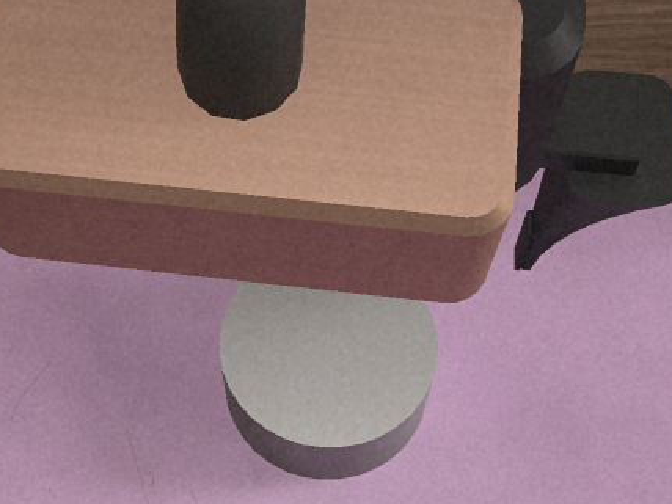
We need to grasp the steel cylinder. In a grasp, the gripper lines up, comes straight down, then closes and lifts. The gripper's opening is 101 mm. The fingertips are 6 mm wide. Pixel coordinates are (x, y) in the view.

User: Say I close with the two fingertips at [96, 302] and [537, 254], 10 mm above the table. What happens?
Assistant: It slips out as the fingers close.
